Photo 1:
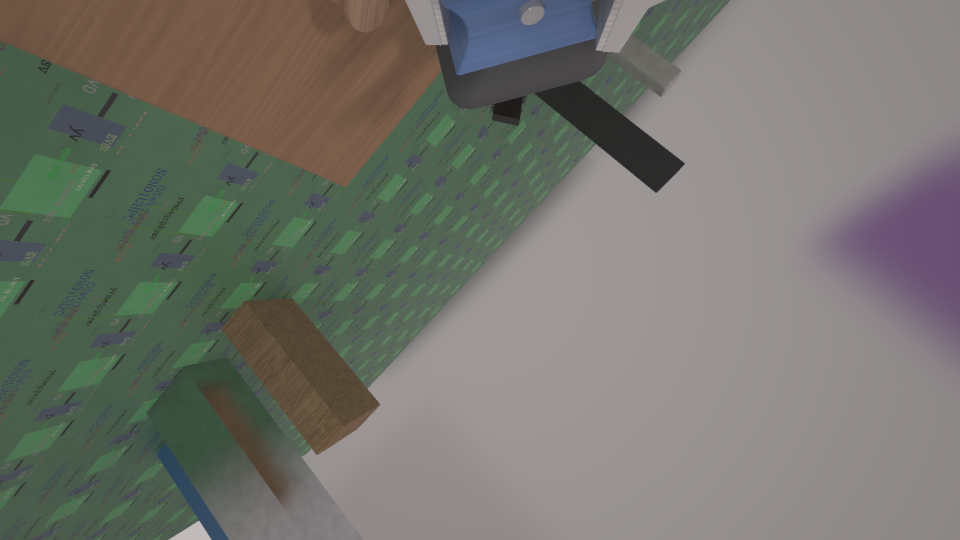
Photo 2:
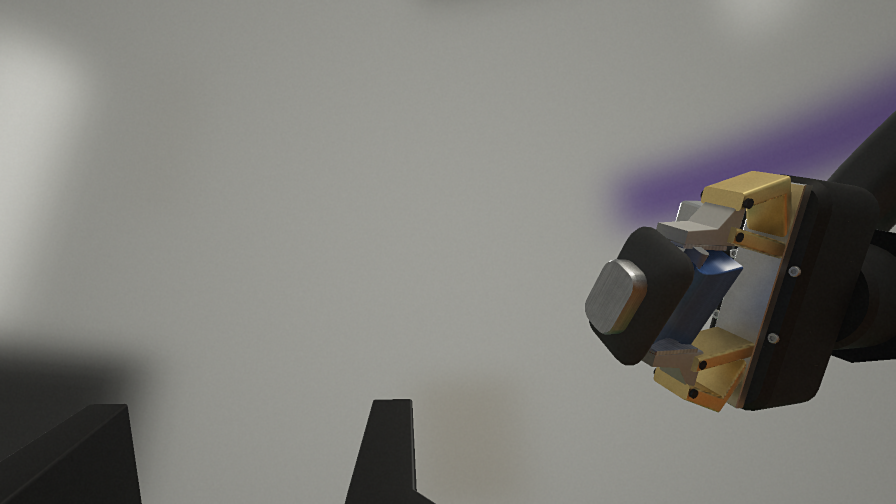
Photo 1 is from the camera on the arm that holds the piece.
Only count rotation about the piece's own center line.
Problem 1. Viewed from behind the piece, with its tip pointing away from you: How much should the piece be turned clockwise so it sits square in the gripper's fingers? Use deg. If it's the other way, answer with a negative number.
+19
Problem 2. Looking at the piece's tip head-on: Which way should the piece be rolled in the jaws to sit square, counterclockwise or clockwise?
counterclockwise
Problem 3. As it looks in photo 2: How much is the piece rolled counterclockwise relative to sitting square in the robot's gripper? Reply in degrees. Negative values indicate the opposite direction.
-19
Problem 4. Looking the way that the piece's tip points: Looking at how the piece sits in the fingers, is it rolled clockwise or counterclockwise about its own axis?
counterclockwise
